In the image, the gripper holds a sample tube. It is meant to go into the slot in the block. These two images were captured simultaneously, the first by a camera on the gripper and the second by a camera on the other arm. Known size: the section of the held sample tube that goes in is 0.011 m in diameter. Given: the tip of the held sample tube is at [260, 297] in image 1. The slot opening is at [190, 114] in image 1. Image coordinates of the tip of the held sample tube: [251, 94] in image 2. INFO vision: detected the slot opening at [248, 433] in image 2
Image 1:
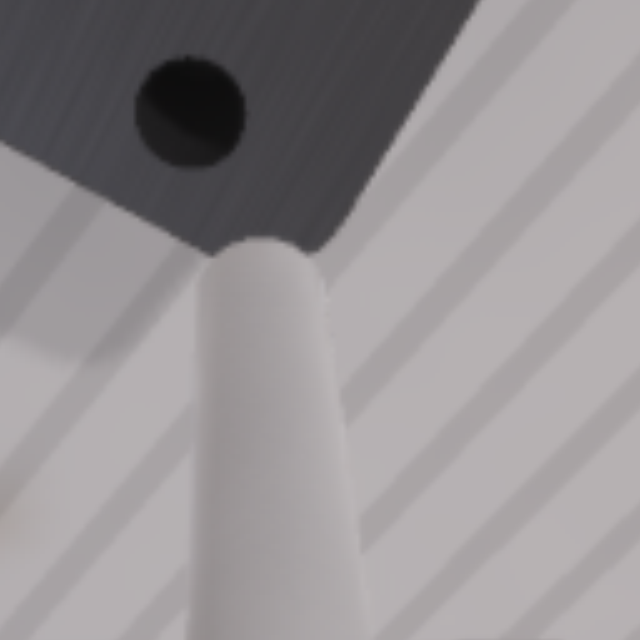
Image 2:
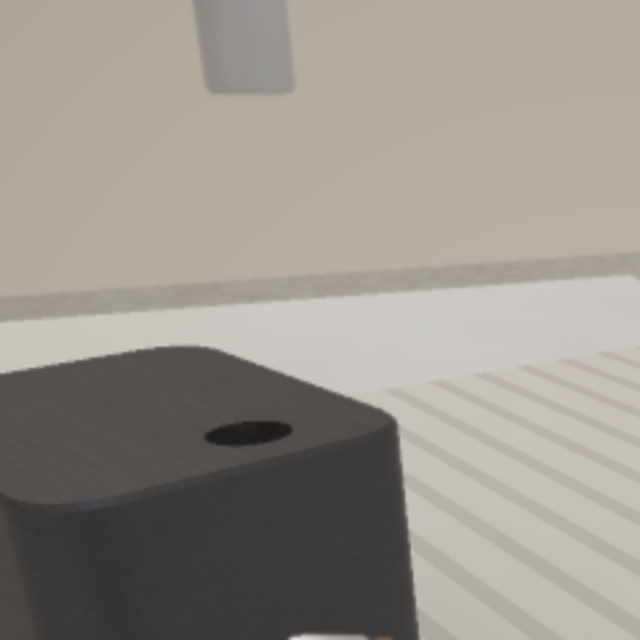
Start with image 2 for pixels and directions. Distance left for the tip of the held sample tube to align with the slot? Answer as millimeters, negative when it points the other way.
+6.6
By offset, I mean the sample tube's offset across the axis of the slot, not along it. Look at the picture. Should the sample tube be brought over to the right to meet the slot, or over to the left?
left
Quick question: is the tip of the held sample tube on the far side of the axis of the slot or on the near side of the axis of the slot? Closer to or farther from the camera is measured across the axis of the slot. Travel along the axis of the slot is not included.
far side
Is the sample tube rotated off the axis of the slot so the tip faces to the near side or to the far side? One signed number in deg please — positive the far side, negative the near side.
-1
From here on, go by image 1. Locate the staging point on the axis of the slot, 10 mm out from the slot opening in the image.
[186, 144]
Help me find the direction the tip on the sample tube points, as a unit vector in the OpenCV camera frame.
[-0.03, -0.55, 0.83]
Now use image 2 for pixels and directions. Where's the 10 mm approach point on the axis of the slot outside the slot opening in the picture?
[237, 359]
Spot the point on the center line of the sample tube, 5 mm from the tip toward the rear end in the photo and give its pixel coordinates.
[245, 49]
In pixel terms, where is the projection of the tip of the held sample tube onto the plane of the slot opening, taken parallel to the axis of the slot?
[296, 419]
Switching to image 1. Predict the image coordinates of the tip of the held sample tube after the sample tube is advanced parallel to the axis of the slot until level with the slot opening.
[261, 142]
